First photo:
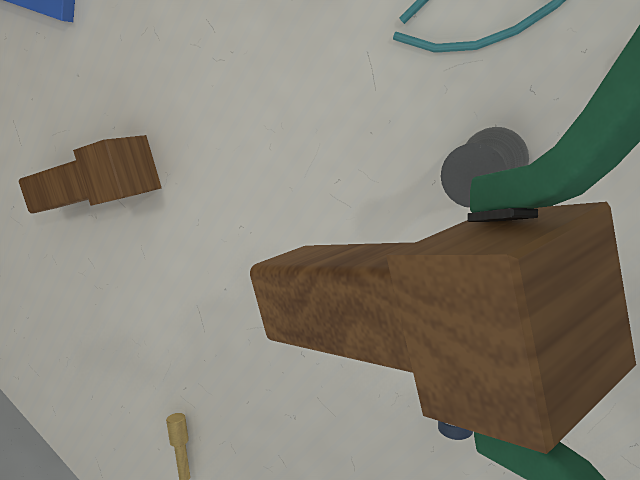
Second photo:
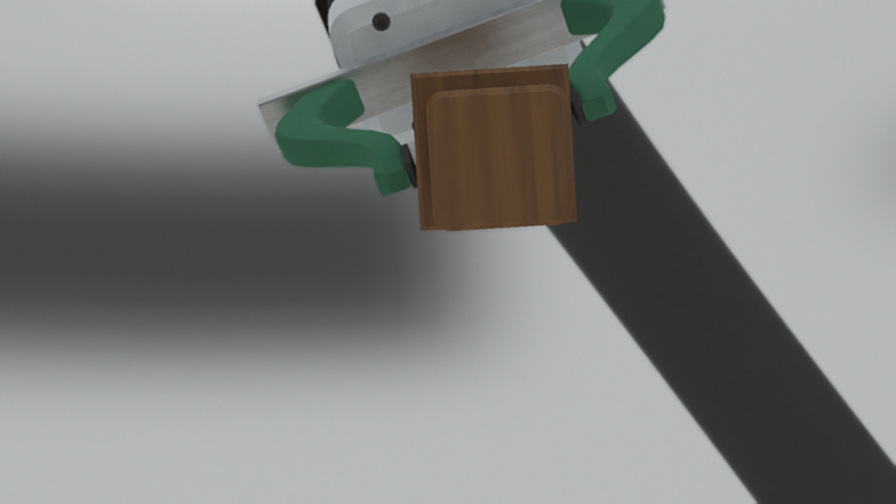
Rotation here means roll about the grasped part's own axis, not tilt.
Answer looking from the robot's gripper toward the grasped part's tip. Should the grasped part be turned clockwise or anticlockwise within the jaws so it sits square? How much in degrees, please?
clockwise, 17°
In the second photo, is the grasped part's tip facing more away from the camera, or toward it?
toward
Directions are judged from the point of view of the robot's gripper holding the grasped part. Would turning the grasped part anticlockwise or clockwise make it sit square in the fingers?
clockwise
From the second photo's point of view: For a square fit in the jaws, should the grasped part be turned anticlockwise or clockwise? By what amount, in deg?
anticlockwise, 17°
